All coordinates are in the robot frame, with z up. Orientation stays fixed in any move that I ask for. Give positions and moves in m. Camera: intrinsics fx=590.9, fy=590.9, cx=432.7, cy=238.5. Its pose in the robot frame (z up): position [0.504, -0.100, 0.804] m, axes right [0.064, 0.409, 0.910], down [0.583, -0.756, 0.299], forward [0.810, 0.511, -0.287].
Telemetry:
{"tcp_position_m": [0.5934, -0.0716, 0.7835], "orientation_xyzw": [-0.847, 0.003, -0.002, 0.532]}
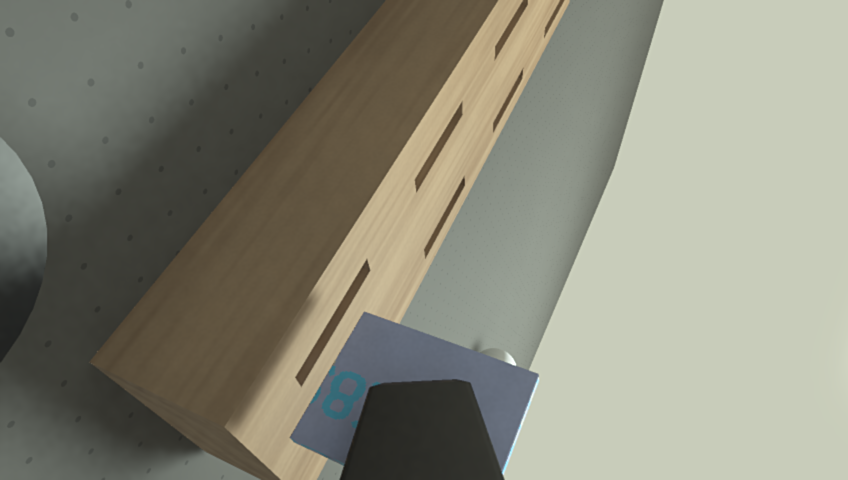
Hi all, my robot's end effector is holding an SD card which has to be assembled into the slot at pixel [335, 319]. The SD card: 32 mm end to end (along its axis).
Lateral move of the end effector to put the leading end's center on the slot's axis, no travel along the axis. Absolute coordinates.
[0.5982, -0.0608, 0.7835]
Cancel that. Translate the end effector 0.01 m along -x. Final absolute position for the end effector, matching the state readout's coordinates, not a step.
[0.5834, -0.0716, 0.7835]
